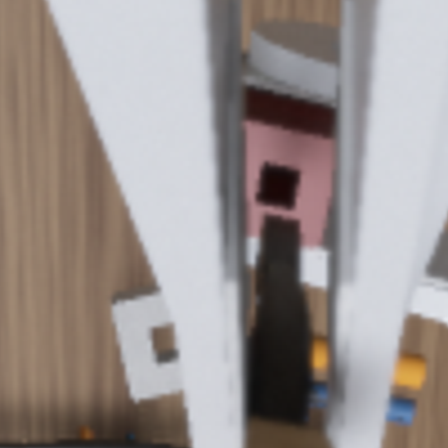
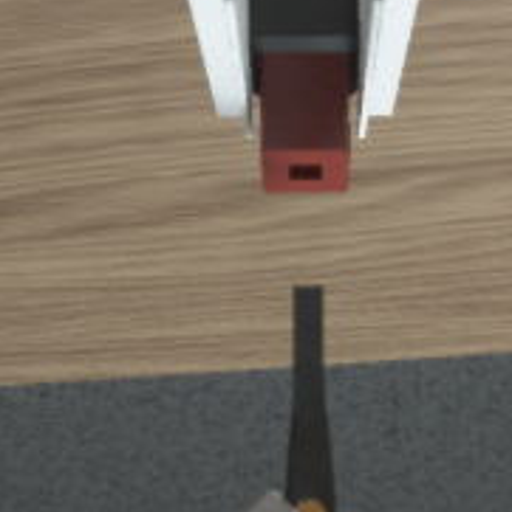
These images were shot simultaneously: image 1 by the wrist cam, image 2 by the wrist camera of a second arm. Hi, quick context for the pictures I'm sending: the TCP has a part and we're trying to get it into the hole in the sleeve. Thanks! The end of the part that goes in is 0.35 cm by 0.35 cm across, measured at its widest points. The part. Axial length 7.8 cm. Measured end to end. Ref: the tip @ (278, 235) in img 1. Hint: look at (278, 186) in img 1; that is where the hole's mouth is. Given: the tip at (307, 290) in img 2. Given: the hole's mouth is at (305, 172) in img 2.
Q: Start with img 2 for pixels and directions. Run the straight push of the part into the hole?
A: Yes. It's lined up and straight, so slide it straight in.

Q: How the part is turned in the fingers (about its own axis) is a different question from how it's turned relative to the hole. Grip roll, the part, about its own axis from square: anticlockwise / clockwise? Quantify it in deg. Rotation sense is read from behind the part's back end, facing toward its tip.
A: Unclear from this view: probably between 34° clockwise and 5° clockwise. I'd look again from closer, or from another side.

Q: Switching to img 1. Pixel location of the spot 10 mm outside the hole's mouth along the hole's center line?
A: (278, 216)

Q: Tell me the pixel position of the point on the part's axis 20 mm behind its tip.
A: (279, 307)

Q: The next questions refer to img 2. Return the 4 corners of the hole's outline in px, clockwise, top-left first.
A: (288, 164), (322, 164), (322, 180), (289, 180)

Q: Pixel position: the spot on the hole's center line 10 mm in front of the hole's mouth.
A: (306, 248)

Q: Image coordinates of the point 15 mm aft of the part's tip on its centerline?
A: (309, 414)

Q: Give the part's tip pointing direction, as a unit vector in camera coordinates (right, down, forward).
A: [-0.01, -0.95, 0.31]

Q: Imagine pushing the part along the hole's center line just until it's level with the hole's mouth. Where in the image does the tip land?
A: (306, 172)

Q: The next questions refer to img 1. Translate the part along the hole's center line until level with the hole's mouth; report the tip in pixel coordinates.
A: (277, 187)
